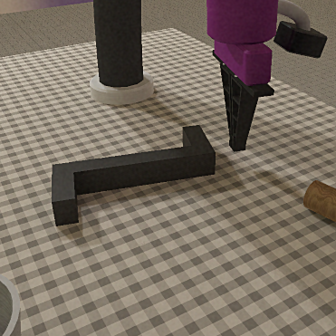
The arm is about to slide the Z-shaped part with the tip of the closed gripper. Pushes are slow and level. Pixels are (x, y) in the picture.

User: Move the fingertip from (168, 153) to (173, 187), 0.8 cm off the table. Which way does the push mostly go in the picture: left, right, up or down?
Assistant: down

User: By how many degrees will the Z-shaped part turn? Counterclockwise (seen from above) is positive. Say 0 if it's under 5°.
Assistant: -30
